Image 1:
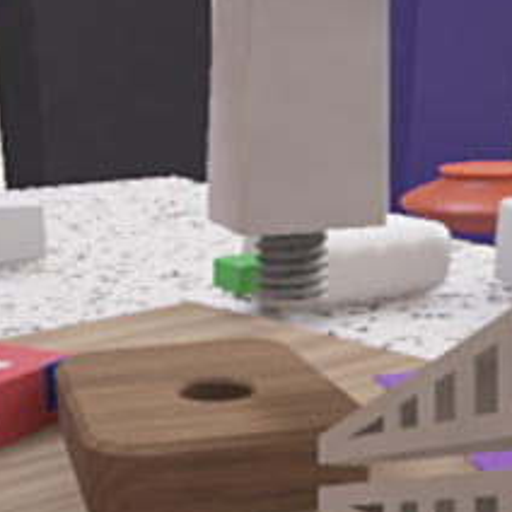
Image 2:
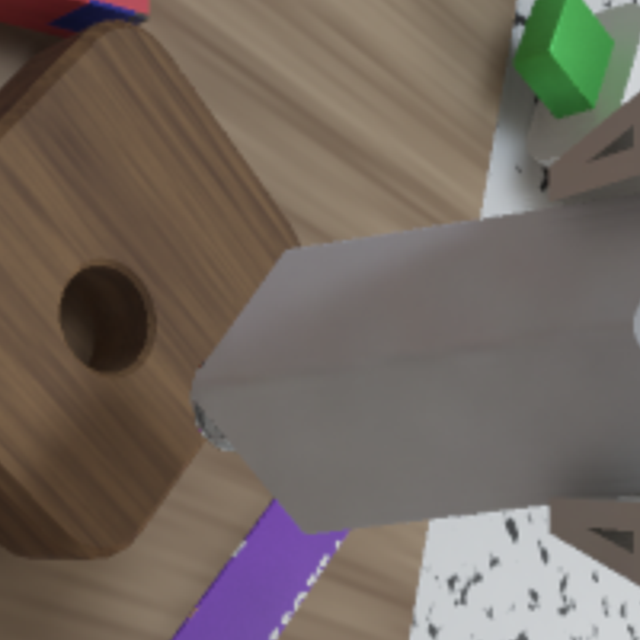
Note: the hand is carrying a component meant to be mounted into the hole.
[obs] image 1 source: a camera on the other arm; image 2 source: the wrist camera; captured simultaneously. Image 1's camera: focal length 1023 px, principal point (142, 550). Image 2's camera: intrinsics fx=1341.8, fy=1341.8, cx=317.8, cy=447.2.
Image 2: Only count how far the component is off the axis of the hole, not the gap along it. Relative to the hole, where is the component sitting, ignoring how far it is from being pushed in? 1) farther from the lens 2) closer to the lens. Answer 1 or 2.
1
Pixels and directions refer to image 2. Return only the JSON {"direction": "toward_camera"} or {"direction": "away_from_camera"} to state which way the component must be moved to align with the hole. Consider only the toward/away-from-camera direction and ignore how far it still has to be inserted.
{"direction": "toward_camera"}
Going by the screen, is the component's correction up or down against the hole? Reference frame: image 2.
The correction is up on the screen.
